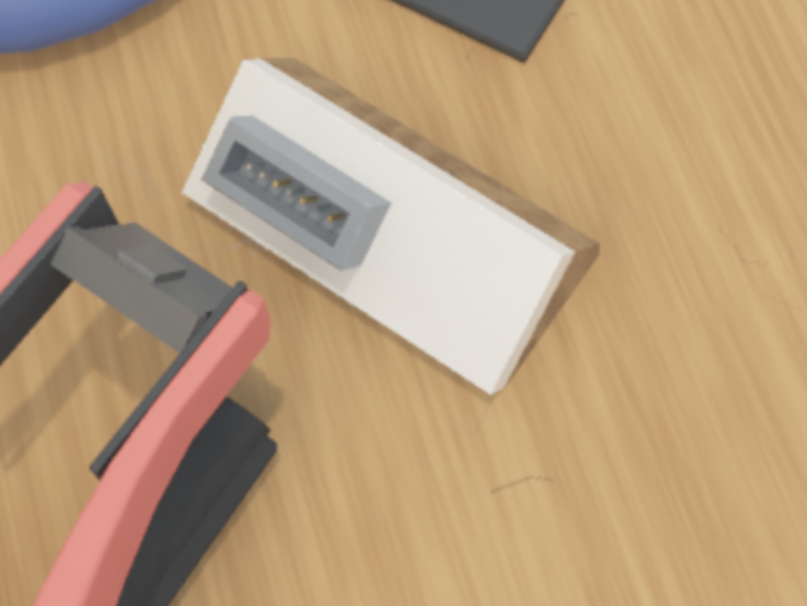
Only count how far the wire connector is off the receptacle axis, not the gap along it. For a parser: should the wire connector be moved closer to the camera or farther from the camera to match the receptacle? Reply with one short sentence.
It should be moved closer to the camera.
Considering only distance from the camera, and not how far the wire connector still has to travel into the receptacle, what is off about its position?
It is too far from the camera
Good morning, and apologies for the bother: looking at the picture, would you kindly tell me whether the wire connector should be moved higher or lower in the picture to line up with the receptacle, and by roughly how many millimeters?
Higher, by 9 mm
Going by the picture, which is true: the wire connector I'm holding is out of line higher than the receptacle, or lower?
lower
